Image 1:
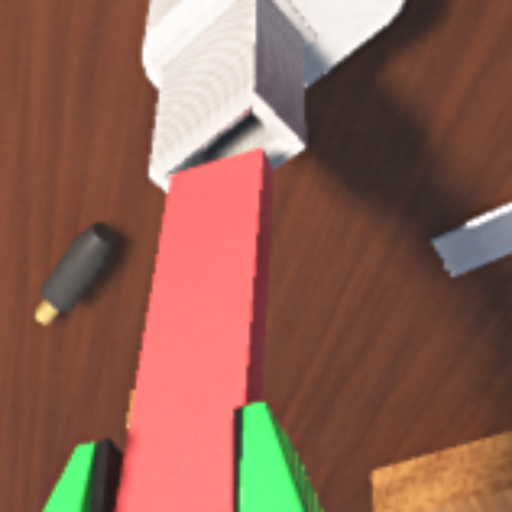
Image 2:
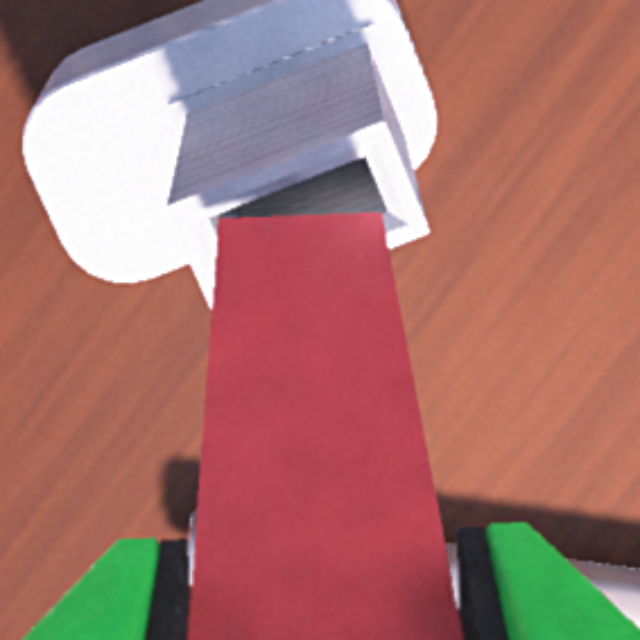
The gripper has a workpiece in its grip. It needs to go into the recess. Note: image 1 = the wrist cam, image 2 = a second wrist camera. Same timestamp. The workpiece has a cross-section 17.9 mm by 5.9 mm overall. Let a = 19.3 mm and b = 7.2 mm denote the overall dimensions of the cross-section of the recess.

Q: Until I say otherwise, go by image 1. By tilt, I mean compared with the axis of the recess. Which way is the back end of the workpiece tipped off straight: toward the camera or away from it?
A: The back end is tipped toward the camera.
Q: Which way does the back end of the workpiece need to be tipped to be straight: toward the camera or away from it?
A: The back end needs to be tipped away from the camera.
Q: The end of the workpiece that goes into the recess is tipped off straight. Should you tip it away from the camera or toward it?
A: toward
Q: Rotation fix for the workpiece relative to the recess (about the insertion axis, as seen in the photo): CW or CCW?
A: CCW
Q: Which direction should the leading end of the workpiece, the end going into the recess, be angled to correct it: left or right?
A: left
